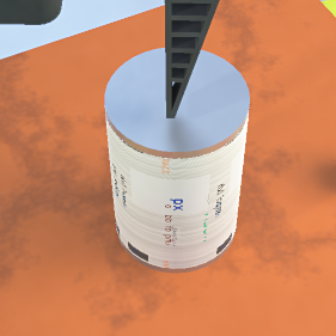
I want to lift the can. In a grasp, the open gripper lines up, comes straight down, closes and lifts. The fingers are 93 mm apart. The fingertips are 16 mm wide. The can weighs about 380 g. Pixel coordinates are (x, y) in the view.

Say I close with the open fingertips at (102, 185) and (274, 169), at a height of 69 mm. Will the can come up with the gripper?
Yes.
